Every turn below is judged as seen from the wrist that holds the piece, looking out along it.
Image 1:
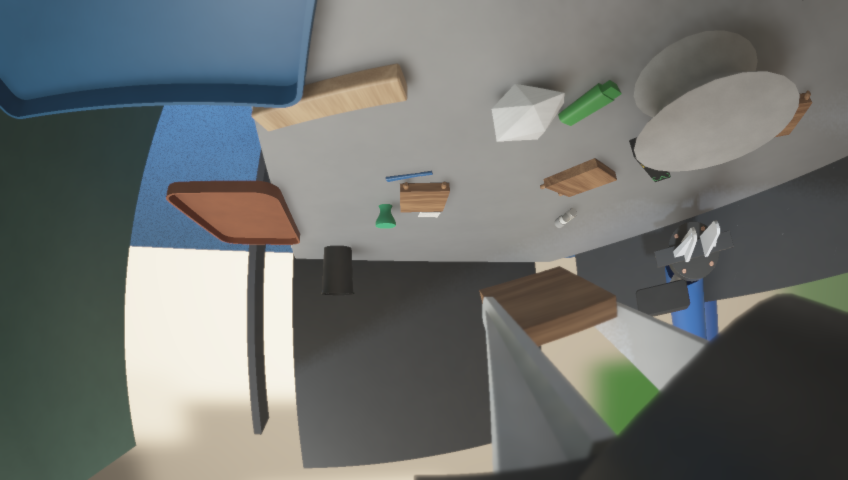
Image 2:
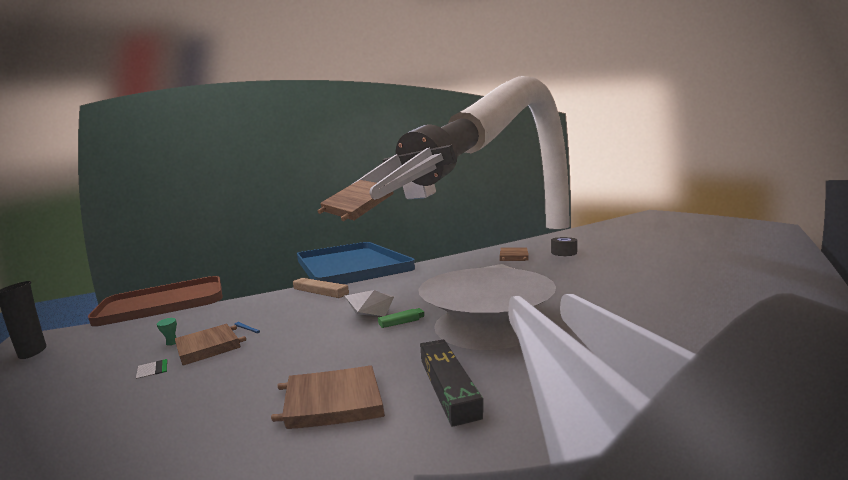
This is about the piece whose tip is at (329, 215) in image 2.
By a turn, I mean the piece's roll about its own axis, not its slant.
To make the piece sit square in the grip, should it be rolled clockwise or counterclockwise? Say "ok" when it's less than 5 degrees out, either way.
Clockwise
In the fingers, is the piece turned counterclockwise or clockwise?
Counterclockwise
